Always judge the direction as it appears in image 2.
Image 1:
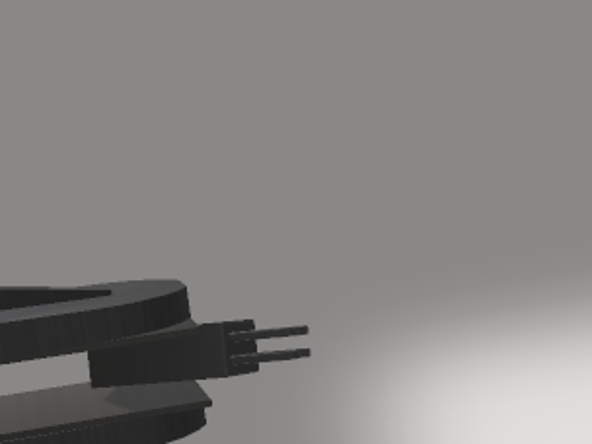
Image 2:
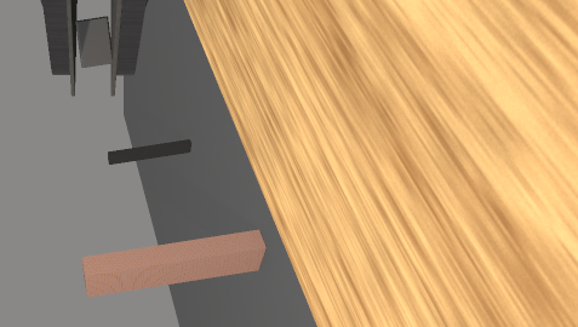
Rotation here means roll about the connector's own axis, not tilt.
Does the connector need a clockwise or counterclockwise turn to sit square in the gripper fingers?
Clockwise
